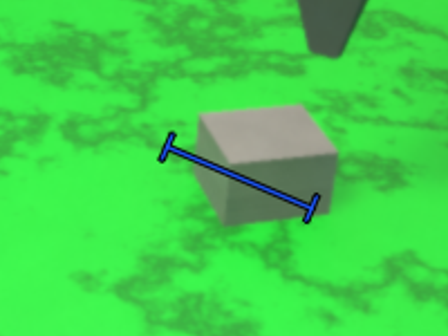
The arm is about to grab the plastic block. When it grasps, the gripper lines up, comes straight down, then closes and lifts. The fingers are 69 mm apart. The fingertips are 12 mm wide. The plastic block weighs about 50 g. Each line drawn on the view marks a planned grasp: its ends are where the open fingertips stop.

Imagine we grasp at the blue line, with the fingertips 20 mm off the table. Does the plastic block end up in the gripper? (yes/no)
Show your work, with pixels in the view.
Open fingertips: (167, 147) and (311, 208)
Way in: clear.
The fingers overlap it by 10 mm from their tips.
They meet a corner or a slope.
That's too steep for friction to hold.
Answer: no
